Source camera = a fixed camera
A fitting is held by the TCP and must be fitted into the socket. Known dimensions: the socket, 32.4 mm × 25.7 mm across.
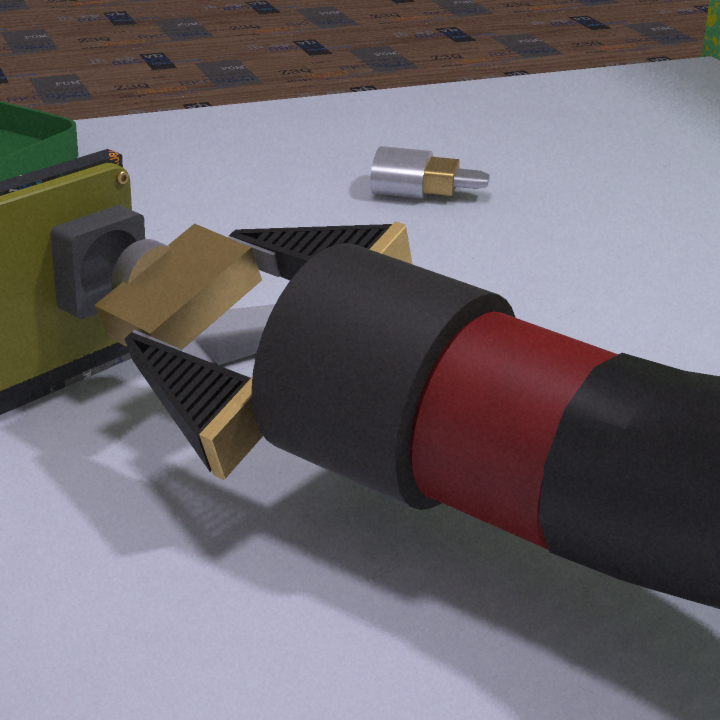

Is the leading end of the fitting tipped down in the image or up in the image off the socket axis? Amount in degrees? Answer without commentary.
0 deg

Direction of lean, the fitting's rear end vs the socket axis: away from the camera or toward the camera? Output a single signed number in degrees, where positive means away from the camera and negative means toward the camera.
0

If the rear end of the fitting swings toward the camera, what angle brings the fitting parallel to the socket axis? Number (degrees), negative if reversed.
0

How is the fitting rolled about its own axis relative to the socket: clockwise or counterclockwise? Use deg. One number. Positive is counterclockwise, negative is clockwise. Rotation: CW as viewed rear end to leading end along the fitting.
20

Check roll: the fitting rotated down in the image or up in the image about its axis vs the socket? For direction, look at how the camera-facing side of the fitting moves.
Down

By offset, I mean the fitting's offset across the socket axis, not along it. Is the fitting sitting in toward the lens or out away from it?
out

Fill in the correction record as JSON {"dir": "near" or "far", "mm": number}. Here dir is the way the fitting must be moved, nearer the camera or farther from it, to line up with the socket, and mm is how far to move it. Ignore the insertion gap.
{"dir": "near", "mm": 3.3}

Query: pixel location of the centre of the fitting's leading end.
(139, 273)

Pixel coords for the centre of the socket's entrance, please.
(111, 266)

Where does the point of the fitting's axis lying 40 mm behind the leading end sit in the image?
(203, 303)

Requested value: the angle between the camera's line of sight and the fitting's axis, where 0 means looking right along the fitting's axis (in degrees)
45 deg

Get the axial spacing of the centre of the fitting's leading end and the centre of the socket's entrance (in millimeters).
13.5 mm
